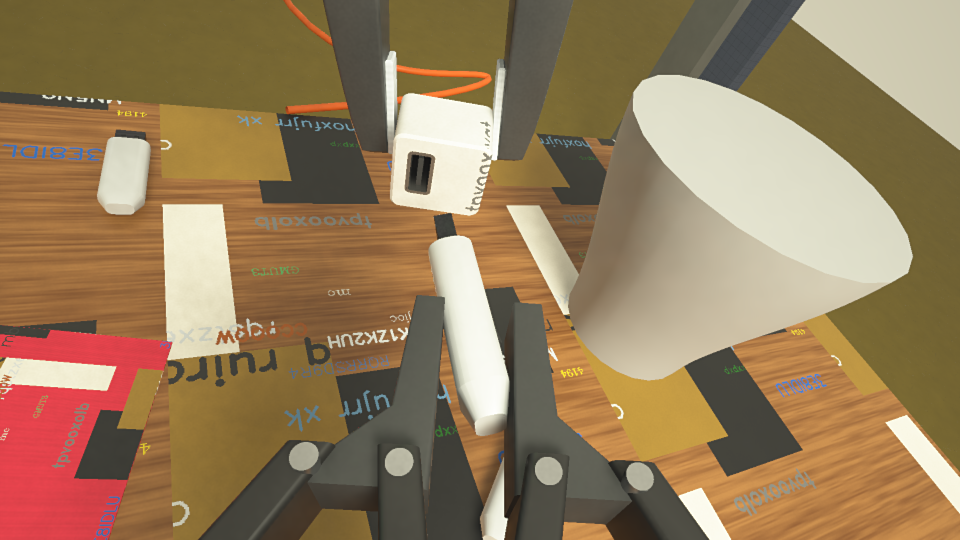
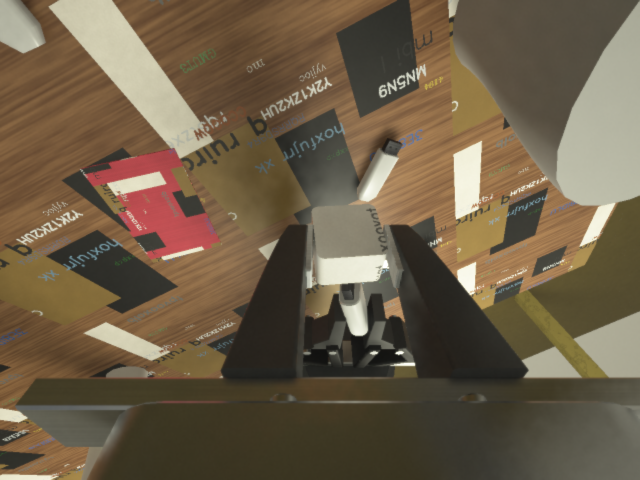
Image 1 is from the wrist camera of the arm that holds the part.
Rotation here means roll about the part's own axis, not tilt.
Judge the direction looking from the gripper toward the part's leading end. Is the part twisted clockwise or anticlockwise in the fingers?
anticlockwise
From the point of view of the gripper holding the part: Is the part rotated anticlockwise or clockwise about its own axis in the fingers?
anticlockwise
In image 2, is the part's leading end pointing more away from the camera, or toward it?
toward
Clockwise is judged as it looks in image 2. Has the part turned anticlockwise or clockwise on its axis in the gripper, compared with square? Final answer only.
clockwise
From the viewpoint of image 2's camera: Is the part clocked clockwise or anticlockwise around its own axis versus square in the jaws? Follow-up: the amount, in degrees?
clockwise, 7°
